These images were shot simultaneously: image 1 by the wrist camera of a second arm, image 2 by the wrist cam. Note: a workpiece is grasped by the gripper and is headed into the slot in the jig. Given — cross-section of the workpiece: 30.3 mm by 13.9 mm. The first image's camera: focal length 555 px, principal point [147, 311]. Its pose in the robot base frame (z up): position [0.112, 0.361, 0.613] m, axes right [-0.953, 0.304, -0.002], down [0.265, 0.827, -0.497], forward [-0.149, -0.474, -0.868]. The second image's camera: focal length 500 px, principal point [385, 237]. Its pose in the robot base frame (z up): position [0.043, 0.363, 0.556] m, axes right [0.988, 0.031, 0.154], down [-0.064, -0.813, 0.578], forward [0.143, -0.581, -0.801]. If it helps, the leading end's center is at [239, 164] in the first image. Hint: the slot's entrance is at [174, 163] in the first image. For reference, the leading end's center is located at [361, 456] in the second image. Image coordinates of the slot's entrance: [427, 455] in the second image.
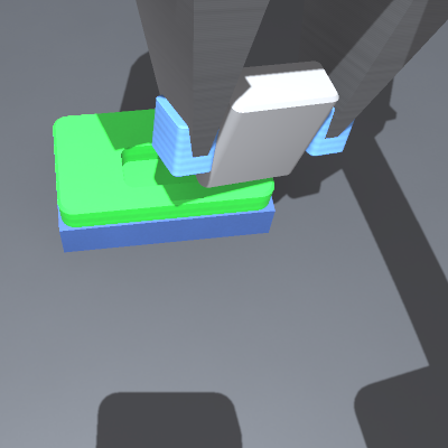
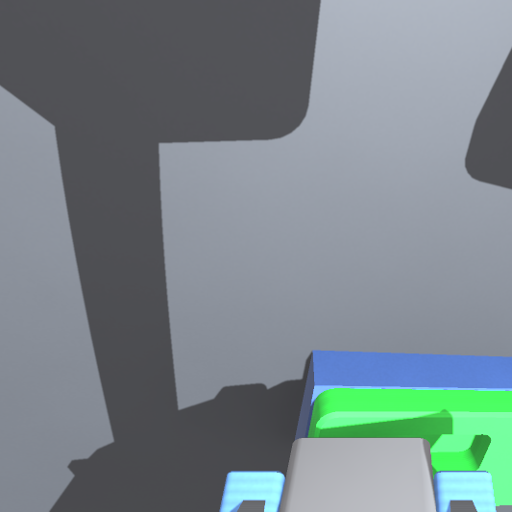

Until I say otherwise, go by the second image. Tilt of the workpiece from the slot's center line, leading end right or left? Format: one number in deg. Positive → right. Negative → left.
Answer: 9.7
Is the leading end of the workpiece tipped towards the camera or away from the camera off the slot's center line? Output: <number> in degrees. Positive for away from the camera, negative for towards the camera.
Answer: 3.6
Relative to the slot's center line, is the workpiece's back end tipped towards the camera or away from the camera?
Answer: towards
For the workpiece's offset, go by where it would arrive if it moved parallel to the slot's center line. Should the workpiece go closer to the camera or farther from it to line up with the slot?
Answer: Farther
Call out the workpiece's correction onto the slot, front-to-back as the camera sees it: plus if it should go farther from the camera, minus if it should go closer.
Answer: +11.5 mm
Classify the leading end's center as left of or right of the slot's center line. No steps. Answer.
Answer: left
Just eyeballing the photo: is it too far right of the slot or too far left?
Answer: It's too far left.
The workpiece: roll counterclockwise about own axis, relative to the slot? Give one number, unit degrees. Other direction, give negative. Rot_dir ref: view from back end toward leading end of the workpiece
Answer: 11.6
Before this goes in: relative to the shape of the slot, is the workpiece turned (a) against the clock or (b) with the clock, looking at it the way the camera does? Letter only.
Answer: a
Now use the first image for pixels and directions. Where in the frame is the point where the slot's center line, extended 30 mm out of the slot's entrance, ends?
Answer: [180, 85]
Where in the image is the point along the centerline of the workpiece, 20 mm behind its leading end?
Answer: [264, 113]
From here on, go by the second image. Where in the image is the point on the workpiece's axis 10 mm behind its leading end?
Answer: [359, 497]
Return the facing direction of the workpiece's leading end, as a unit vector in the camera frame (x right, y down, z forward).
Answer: [0.00, -0.47, 0.88]
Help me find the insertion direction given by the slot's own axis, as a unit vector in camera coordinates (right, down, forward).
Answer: [-0.18, -0.49, 0.85]
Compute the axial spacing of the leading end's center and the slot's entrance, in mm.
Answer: 4.0
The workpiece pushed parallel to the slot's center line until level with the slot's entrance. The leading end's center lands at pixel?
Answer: [359, 441]
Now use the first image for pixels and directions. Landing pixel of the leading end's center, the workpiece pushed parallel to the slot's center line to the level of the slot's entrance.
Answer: [236, 172]
